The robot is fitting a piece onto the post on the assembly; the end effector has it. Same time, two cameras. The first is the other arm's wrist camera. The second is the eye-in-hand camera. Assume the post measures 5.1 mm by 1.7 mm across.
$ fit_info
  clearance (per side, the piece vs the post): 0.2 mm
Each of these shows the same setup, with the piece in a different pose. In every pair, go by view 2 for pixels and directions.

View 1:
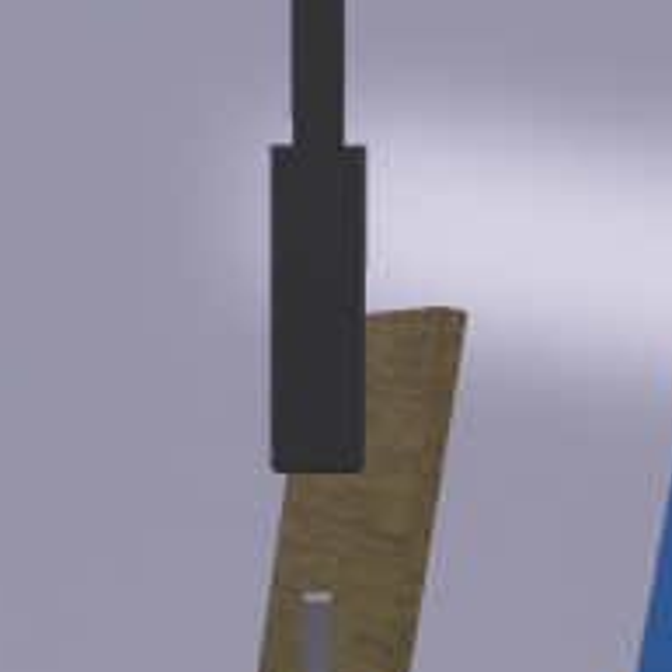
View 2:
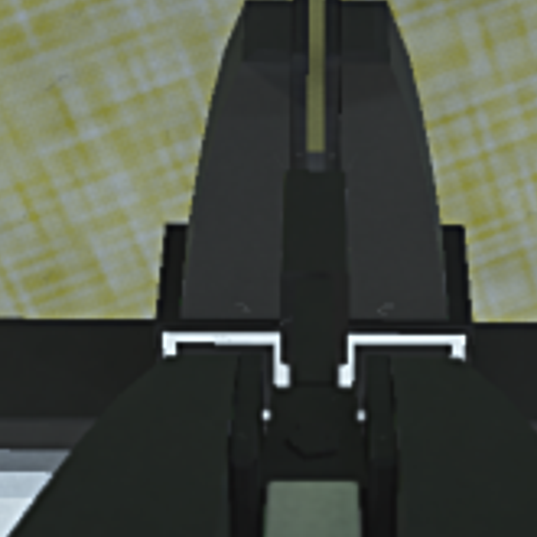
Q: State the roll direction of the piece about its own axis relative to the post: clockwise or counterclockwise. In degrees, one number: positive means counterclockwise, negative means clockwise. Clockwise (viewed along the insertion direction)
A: 0

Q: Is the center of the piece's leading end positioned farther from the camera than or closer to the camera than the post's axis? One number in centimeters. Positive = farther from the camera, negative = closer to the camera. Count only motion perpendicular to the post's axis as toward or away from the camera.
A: 0.00

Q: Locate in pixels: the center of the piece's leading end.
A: (315, 212)

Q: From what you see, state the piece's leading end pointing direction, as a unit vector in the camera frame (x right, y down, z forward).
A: [-0.02, -0.54, 0.84]

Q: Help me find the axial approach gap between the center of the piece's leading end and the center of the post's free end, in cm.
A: 0.81

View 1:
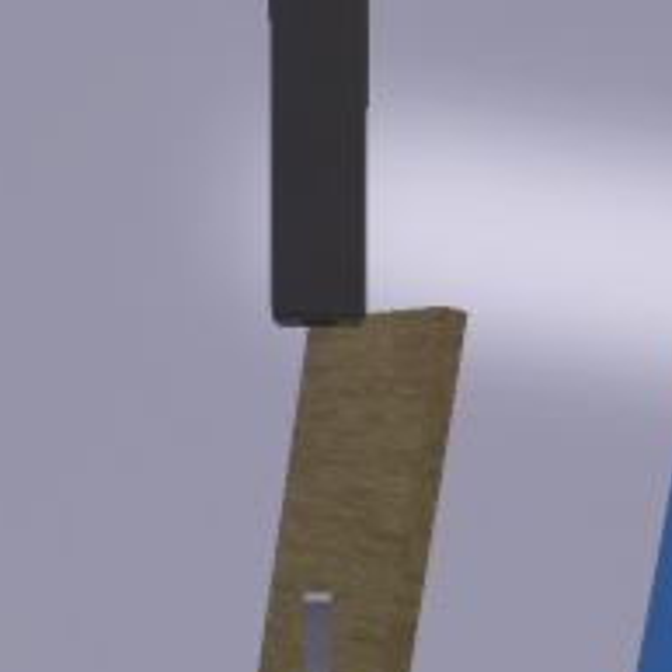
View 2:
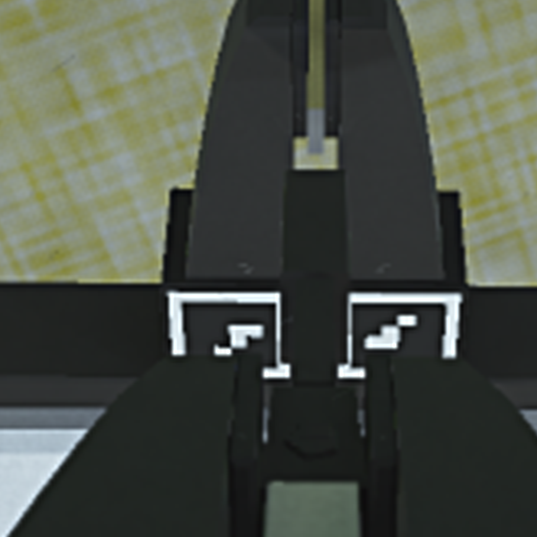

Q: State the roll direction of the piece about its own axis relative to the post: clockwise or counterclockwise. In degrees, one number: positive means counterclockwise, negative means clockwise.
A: 0

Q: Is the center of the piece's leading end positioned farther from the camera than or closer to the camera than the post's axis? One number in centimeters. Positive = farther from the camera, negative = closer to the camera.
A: 0.01

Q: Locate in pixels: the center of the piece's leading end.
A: (315, 212)

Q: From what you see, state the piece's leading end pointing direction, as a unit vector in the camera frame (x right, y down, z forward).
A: [-0.02, -0.54, 0.84]

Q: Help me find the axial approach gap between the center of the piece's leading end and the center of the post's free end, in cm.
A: 1.73

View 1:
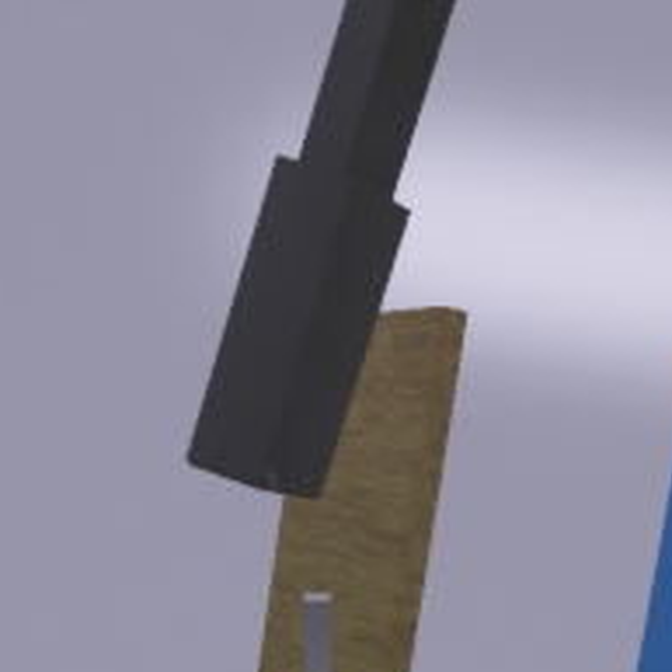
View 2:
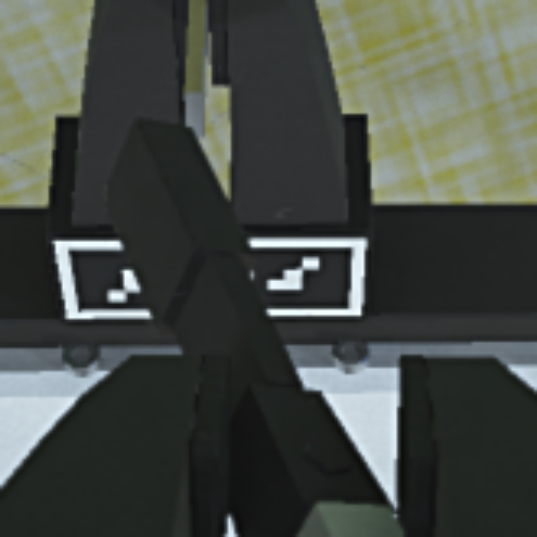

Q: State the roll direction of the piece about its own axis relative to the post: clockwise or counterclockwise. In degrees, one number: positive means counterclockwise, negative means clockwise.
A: -24

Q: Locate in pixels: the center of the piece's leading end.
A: (146, 162)

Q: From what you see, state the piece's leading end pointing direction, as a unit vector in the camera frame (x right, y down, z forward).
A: [-0.35, -0.65, 0.68]

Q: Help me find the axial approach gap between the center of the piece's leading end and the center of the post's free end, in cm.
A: 0.73

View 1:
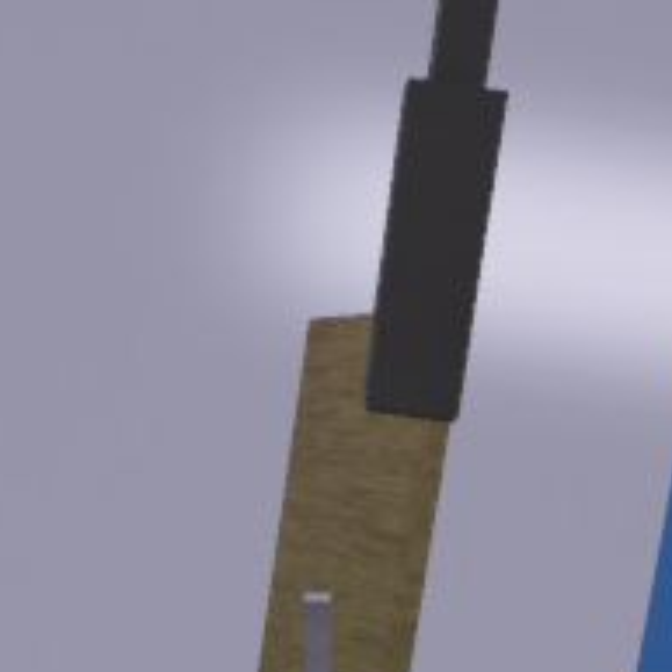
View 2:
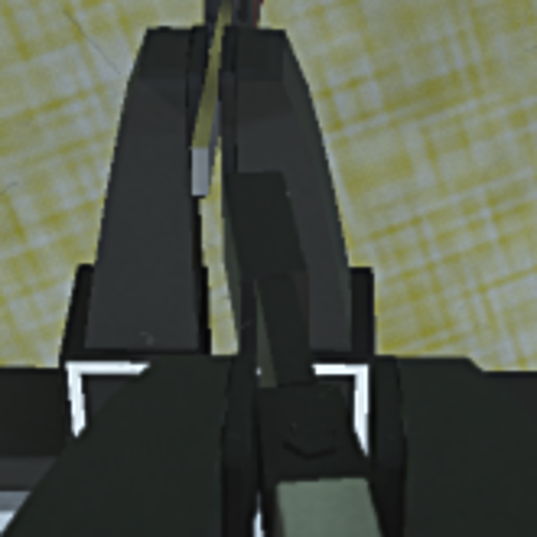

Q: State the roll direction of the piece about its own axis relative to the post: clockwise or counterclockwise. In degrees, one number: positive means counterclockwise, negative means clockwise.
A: 0

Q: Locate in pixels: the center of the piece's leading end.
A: (252, 215)

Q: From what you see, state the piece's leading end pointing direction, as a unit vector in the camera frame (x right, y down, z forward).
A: [-0.15, -0.53, 0.83]

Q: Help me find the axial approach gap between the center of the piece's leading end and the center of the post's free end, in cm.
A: 1.19

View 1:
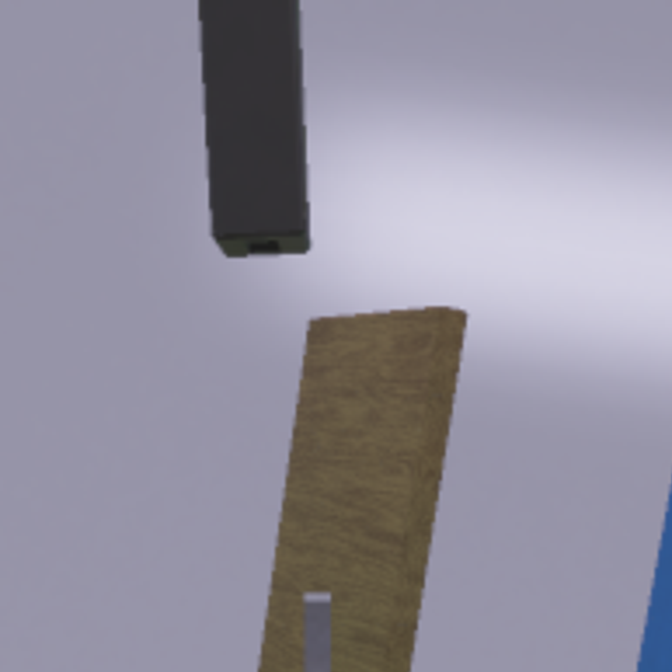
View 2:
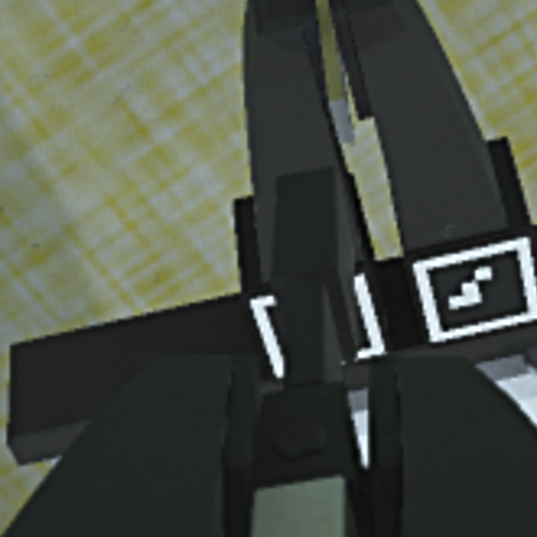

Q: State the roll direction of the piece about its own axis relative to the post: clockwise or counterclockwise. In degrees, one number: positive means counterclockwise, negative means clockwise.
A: -2

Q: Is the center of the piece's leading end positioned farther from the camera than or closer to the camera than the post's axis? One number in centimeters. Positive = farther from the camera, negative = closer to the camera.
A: -0.18

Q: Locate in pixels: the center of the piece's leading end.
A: (315, 212)

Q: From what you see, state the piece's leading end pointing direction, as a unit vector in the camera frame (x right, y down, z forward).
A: [-0.02, -0.54, 0.84]

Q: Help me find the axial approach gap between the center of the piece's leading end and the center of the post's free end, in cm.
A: 2.21

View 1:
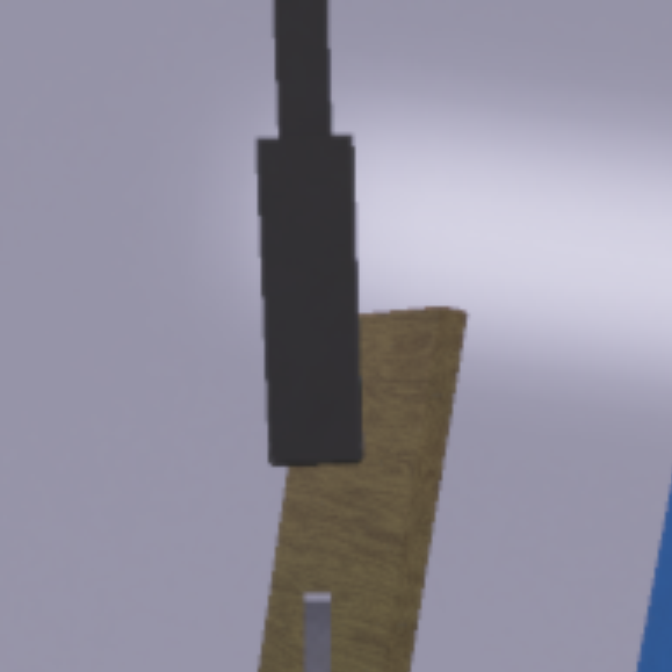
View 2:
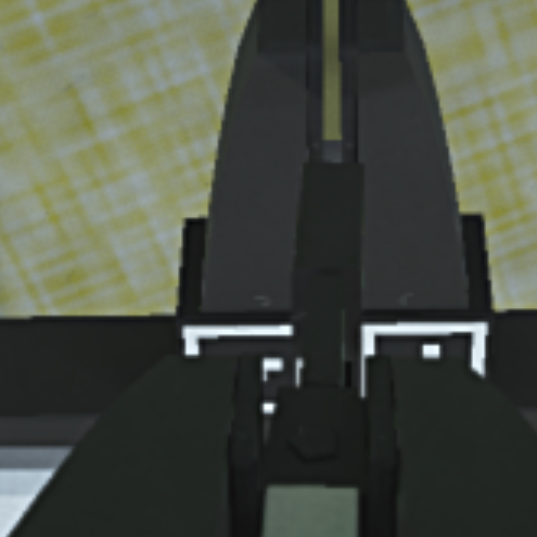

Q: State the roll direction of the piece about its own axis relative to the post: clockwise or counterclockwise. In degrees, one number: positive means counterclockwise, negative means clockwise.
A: -1

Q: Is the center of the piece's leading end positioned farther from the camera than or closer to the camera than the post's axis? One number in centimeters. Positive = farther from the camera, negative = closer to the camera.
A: 0.00

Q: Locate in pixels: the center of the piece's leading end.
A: (333, 204)

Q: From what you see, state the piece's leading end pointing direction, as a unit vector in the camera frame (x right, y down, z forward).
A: [0.01, -0.56, 0.83]

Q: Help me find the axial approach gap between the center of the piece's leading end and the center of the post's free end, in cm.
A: 0.86
